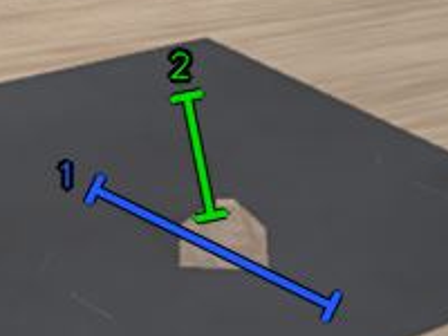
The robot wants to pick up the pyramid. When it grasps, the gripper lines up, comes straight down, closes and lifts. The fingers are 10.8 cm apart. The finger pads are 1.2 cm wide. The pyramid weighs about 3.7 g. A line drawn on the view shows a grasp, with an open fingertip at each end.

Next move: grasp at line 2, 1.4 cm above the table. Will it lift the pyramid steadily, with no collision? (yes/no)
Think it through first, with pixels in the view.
Open fingertips: [186, 96] and [210, 216]
Way in: a finger hits the pyramid at [227, 210].
Answer: no
